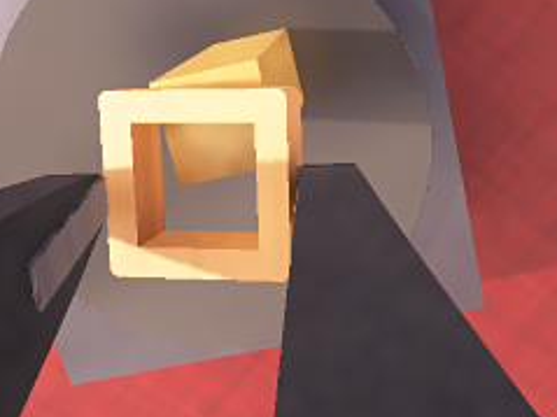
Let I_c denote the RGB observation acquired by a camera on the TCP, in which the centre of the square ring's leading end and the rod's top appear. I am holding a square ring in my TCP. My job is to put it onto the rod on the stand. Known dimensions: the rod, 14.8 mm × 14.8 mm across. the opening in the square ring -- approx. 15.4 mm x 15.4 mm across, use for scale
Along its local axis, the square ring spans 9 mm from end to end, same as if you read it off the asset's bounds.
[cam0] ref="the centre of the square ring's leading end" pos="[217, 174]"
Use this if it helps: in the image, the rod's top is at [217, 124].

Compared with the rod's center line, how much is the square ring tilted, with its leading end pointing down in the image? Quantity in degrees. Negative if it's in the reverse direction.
8

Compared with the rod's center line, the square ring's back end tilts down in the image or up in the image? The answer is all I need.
up

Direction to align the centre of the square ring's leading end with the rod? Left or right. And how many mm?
left, 0.5 mm

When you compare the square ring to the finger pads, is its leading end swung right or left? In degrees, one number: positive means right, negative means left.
10

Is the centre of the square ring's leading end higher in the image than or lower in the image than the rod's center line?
lower

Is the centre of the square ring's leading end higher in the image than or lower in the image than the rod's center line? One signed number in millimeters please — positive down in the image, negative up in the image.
5.8

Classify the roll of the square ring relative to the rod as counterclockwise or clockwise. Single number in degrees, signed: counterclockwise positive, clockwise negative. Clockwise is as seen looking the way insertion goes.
-11

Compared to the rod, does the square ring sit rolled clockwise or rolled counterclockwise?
clockwise

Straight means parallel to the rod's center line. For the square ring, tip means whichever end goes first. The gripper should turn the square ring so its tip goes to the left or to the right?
So the tip goes to the left.

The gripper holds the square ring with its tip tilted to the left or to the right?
The tip is tilted to the right.
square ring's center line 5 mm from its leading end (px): [204, 181]
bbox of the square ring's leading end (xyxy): [130, 86, 305, 261]
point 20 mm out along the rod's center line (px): [182, 167]
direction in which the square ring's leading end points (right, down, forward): [0.15, -0.15, 0.98]
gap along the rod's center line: 4.1 mm
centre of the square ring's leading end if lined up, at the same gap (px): [211, 132]
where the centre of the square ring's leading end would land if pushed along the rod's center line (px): [223, 165]
